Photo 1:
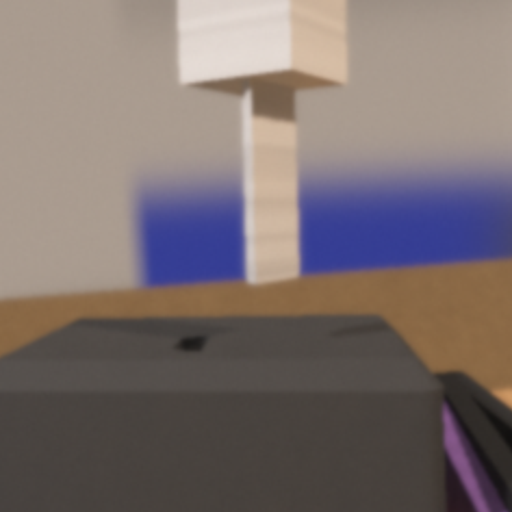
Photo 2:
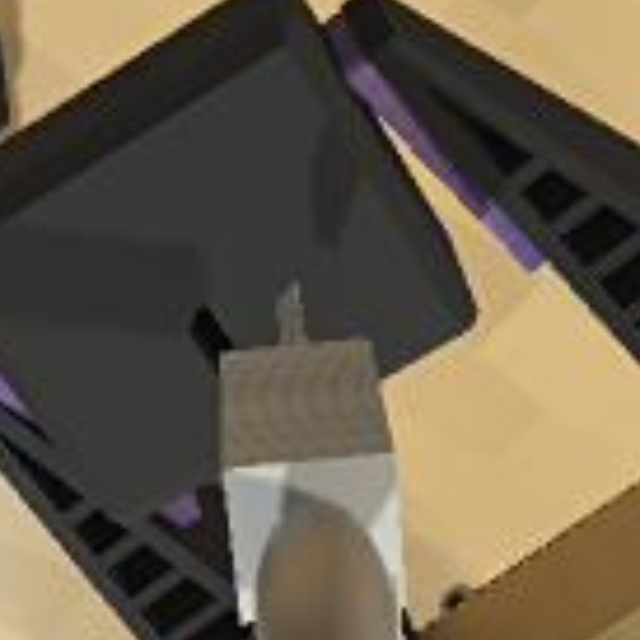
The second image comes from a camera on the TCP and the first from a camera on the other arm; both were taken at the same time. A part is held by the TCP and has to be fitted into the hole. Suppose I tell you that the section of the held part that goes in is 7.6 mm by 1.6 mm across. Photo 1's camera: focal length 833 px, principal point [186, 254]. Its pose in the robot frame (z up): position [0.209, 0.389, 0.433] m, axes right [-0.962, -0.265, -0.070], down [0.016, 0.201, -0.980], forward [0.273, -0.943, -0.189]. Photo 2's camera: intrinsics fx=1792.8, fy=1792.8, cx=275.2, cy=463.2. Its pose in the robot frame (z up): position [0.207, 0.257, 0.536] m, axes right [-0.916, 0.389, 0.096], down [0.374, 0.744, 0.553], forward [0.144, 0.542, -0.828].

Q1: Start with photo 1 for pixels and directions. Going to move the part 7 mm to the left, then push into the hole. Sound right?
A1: No. Twist the part 27 deg anticlockwise, as seen from its back end. Then make that move, and push it straight in.
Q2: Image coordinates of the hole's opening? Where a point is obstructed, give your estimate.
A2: [191, 343]
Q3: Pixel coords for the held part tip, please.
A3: [270, 280]
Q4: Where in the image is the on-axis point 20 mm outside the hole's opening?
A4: [184, 101]
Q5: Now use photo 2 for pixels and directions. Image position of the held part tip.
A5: [290, 327]
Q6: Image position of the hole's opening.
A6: [221, 354]
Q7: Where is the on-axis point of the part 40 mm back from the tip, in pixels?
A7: [322, 592]
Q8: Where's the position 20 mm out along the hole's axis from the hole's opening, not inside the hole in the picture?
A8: [224, 465]
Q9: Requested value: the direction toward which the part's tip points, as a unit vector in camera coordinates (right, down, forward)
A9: [-0.04, -0.44, 0.90]
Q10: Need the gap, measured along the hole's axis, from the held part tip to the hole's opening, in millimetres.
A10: 5 mm
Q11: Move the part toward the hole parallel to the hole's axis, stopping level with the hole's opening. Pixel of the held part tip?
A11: [287, 303]
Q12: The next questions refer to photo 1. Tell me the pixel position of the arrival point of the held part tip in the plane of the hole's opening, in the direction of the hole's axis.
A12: [272, 341]
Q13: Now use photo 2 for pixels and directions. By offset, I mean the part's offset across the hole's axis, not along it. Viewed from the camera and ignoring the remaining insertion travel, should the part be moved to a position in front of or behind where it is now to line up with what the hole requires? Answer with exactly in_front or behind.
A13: behind
